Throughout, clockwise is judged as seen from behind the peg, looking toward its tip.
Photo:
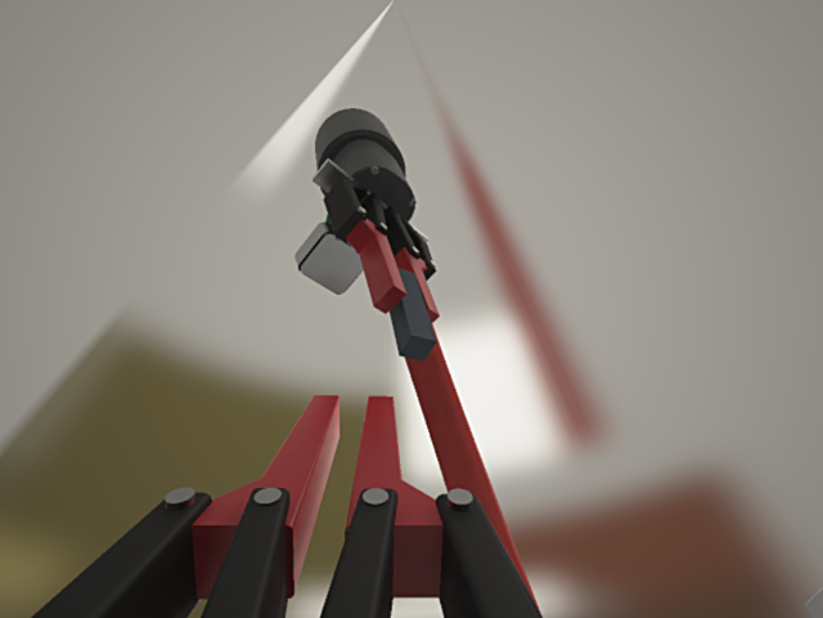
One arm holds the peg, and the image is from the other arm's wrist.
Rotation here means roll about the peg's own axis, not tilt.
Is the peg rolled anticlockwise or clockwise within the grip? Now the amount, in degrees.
Clockwise, 18°

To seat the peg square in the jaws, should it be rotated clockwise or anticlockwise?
Anticlockwise
